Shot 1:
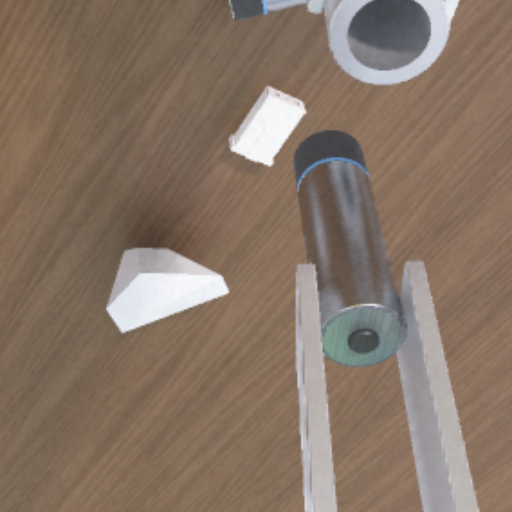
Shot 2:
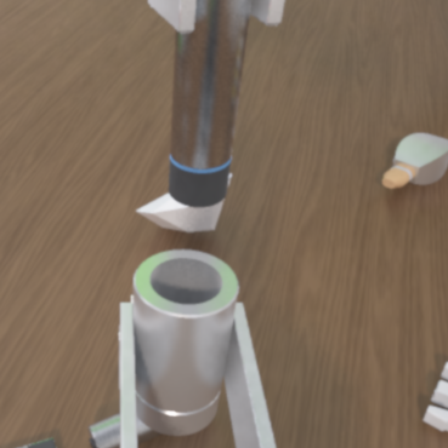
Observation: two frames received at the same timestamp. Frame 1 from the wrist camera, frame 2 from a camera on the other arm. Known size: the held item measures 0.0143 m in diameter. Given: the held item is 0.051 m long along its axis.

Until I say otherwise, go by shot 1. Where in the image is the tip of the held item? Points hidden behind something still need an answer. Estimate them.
(328, 158)
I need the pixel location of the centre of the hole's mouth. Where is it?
(389, 34)
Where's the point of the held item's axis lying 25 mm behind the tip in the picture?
(343, 237)
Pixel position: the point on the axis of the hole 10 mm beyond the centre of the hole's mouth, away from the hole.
(396, 62)
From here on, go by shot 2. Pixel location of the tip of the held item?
(197, 191)
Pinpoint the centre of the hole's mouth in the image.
(185, 280)
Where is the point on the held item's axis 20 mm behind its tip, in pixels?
(203, 116)
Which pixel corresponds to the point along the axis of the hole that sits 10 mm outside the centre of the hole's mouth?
(189, 243)
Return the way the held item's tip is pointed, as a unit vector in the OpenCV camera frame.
[0.03, 0.71, 0.70]
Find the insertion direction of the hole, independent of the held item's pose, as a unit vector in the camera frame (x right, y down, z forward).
[0.01, 0.75, 0.66]
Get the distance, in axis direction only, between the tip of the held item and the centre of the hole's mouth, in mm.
6.4
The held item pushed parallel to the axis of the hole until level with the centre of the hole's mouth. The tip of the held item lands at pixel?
(195, 213)
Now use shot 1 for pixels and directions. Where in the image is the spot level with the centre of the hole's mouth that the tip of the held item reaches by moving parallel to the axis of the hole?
(325, 140)
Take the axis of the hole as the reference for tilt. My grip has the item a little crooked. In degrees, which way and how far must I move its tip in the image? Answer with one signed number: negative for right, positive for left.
-3°
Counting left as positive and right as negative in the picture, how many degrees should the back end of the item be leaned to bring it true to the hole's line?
3°
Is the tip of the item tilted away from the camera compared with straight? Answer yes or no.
yes
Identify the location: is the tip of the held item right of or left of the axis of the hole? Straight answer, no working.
left
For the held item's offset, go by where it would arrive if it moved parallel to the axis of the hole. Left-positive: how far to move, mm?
-15.9 mm
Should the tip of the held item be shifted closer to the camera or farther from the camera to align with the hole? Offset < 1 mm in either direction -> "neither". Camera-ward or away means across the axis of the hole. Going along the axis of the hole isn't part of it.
closer
